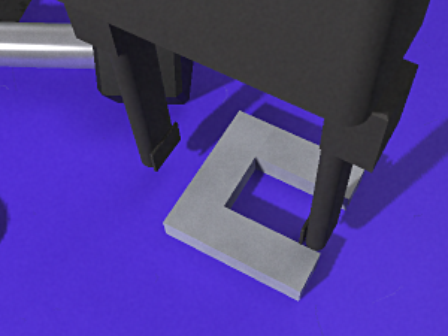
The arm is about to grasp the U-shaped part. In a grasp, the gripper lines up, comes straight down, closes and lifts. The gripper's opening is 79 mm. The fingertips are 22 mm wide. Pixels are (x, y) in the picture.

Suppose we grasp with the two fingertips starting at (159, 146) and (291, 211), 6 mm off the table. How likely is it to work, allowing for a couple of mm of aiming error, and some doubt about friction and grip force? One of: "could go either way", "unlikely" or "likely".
likely
